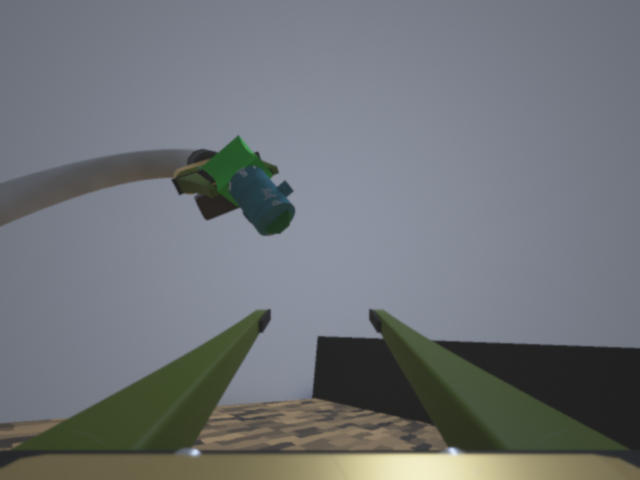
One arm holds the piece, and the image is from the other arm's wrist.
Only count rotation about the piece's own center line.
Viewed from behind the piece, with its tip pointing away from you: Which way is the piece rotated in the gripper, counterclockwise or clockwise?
Clockwise
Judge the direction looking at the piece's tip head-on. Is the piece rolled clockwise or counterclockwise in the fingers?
Counterclockwise
